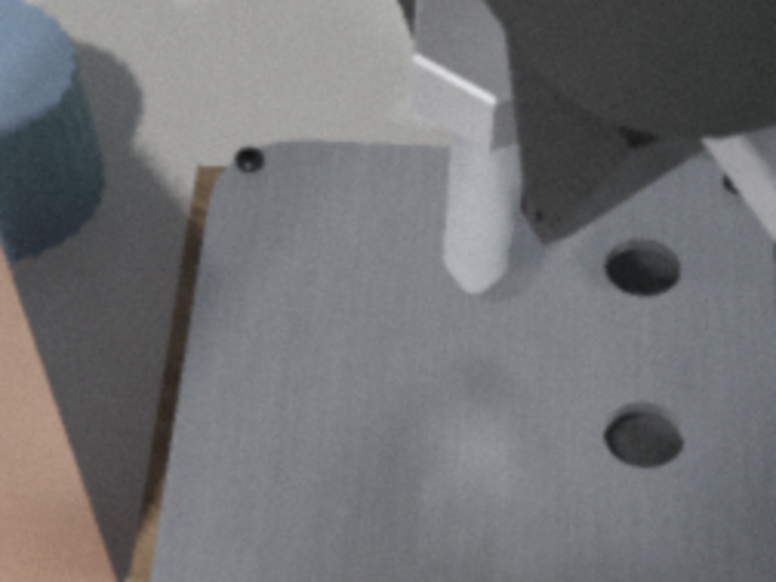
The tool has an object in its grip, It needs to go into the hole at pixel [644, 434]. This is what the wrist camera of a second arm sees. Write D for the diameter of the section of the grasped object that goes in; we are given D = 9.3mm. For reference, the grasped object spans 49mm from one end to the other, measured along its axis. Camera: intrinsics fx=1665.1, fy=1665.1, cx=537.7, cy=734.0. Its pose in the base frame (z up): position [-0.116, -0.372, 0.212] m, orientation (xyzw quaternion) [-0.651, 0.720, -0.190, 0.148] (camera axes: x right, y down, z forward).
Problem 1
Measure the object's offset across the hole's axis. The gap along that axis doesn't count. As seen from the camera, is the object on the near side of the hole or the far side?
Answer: far

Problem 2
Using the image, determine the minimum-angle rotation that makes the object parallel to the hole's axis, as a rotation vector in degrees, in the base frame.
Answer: [-3, 6, 0]

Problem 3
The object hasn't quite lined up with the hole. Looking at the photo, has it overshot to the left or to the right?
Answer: It has overshot to the left.

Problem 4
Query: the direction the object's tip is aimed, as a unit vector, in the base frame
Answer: [0.11, 0.05, -0.99]

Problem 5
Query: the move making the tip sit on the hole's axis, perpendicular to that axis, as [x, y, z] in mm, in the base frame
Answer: [-22.1, -23.1, 0.0]

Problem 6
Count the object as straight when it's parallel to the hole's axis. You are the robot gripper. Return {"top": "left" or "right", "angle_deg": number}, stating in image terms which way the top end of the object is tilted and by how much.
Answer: {"top": "right", "angle_deg": 3.8}

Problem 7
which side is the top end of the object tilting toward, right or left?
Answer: right

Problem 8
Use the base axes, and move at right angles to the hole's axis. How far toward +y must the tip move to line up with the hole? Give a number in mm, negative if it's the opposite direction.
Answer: -23.1

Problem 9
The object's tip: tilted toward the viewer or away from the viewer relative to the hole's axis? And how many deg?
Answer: Away, 5.5°

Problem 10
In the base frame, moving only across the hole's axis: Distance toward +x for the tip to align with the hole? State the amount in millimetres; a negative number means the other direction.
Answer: -22.1

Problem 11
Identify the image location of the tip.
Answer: (474, 282)

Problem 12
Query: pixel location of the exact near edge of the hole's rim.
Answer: (643, 467)

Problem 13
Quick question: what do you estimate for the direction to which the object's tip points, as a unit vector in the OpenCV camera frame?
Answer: [-0.09, 0.37, 0.92]

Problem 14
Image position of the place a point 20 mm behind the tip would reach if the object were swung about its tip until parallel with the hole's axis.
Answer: (474, 178)

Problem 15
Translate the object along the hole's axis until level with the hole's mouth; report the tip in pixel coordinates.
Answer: (473, 328)

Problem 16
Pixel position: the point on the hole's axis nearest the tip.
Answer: (650, 390)
